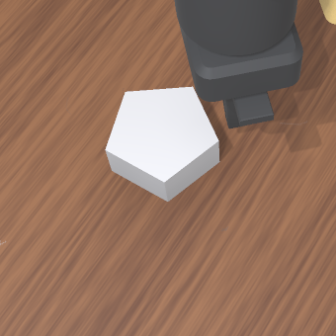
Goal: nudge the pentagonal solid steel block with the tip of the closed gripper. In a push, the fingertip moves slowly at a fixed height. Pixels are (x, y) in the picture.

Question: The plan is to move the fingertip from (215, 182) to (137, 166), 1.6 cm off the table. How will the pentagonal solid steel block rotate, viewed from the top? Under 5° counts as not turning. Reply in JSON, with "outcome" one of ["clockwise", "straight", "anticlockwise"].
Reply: {"outcome": "clockwise"}
